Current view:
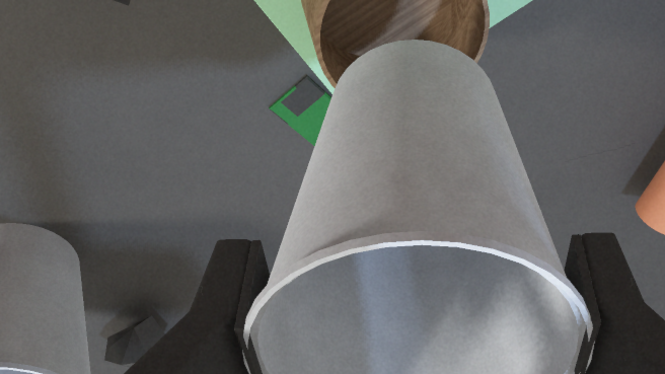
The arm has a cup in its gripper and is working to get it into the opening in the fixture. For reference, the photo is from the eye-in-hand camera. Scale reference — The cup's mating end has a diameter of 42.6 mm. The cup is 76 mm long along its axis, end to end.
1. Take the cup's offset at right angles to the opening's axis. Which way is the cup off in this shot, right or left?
It's off to the left.

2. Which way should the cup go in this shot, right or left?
It should go right.

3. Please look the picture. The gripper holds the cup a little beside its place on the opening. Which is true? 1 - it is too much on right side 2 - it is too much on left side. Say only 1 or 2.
2

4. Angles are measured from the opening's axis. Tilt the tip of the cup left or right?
Left
